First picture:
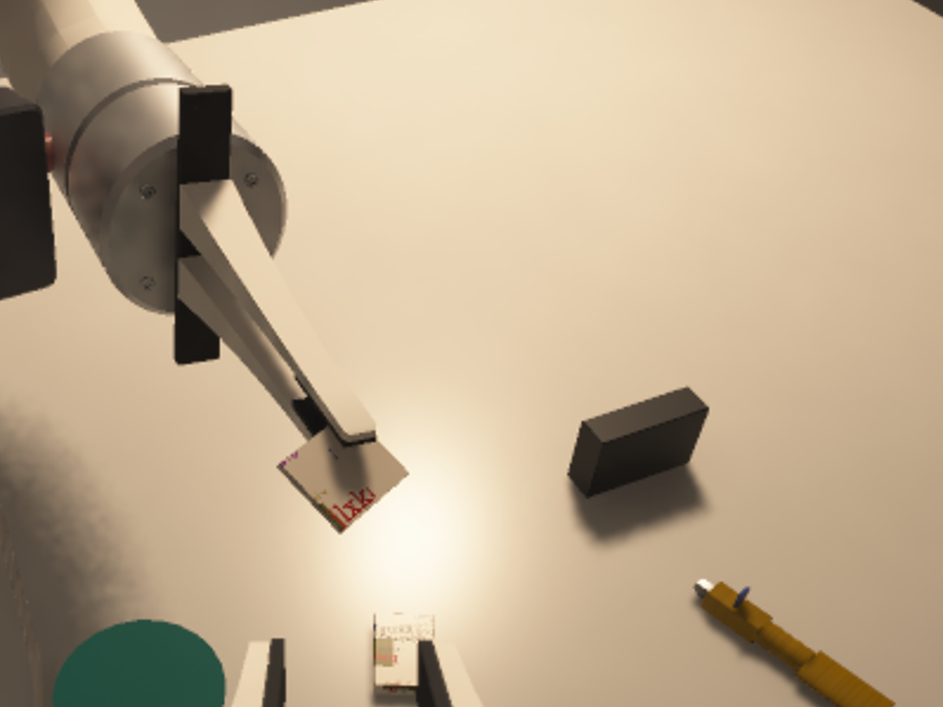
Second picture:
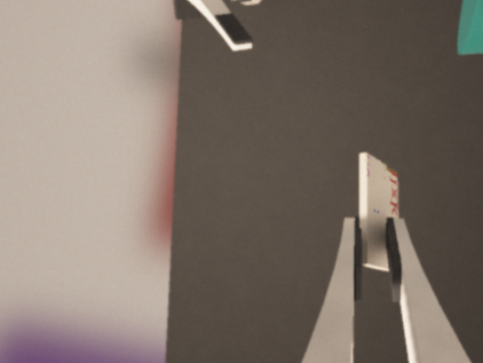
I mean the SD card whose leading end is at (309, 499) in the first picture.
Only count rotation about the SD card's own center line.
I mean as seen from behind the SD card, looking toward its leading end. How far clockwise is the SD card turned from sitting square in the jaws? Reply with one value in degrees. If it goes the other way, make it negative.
-25
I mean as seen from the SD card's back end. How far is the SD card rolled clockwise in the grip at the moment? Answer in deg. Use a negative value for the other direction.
-25
